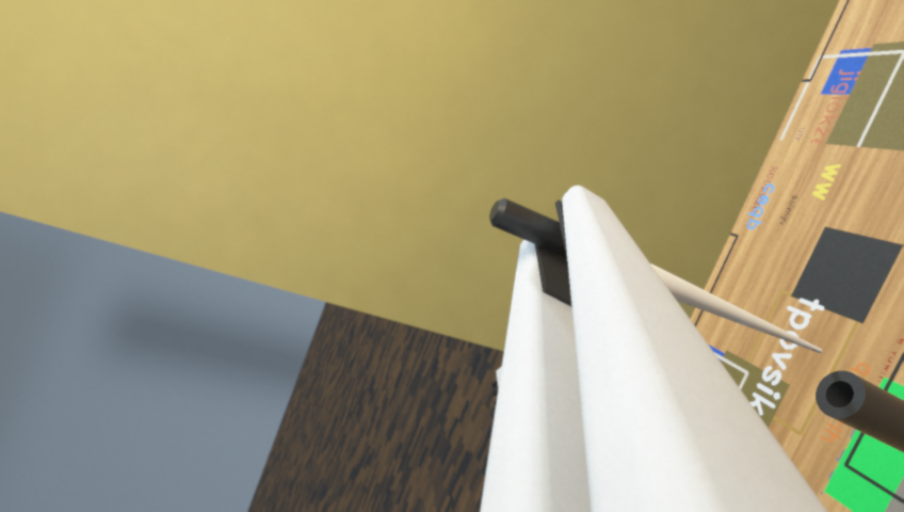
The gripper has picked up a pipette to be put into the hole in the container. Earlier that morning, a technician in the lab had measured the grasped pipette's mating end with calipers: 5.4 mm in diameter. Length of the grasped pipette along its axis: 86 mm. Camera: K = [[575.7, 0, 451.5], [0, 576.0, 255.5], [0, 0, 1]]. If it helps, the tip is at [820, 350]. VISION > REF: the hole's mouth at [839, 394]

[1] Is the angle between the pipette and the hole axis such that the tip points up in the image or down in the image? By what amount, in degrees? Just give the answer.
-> up, 4 deg
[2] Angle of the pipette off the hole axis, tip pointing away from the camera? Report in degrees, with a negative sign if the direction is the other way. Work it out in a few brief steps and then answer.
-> If it were straight, the pipette would be seen about 40° from end-on
It's seen about 41° from end-on
Its rear end leans 41 - 40 = 1° away from the camera, so its tip points toward the camera
=> -1
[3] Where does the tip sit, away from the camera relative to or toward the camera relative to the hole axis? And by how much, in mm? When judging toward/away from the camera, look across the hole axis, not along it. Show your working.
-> Tip at [820, 350], hole at [839, 394]
Gap along the axis ≈ 2.0 mm
Pushed straight in, it lands at [825, 354]
Its miss has a component of 33.2 px away from the camera
Scale that way ≈ 4.21 px/mm
Offset = 33.2 / 4.21 = 7.9 mm
=> away, 7.9 mm
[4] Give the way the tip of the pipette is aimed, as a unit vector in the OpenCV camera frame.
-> [0.89, 0.36, 0.27]
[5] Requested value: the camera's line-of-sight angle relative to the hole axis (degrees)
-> 37 deg
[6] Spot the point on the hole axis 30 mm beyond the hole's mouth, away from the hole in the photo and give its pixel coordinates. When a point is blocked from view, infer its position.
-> [743, 345]
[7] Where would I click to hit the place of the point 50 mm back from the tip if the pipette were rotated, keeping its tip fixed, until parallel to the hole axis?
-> [657, 263]
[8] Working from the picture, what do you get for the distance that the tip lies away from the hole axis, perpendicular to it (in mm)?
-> 10.2 mm
